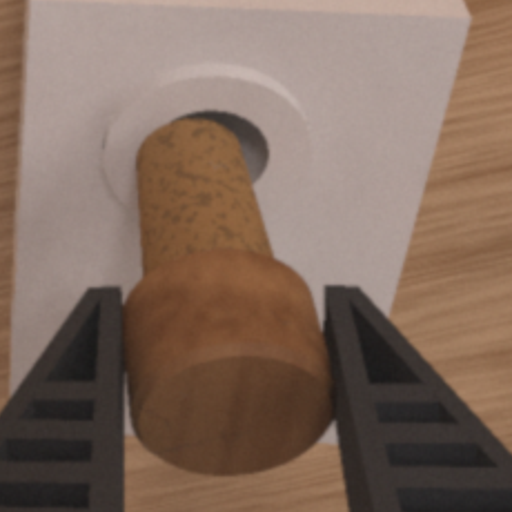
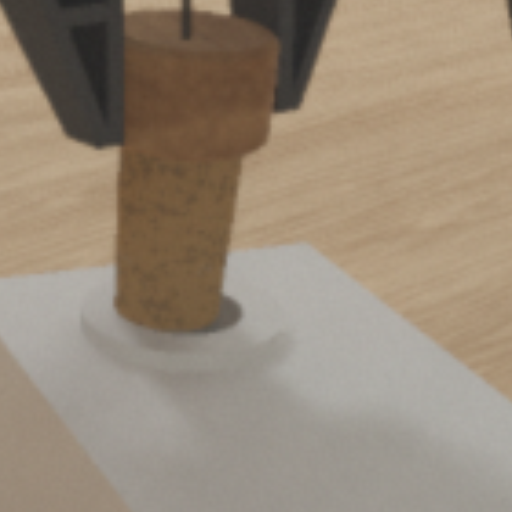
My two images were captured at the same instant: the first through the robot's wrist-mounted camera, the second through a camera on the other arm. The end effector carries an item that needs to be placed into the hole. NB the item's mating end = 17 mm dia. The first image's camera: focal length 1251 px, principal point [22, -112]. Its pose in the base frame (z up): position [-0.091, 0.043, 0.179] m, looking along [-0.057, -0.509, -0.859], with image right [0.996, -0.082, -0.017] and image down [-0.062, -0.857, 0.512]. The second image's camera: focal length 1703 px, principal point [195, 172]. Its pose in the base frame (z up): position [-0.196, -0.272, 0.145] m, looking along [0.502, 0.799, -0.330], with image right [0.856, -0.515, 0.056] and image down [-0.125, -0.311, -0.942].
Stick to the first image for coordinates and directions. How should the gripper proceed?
Move the item 3 mm right and 1 mm away from the camera. Then push it straight in.
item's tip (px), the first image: [188, 158]
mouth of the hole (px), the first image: [207, 157]
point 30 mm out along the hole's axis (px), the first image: [235, 330]
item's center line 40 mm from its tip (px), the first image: [233, 408]
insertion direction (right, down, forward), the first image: [0.02, -0.51, 0.86]
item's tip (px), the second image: [166, 308]
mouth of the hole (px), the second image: [183, 309]
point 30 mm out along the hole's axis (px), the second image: [195, 109]
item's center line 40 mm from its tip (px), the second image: [191, 38]
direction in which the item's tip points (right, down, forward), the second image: [-0.09, 0.94, 0.33]
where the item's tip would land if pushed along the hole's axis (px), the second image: [166, 311]
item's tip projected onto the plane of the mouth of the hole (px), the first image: [188, 156]
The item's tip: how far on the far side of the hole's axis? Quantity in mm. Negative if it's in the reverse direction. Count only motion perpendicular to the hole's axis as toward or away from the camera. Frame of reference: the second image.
-1
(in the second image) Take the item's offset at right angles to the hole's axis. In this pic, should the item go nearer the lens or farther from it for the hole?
Farther
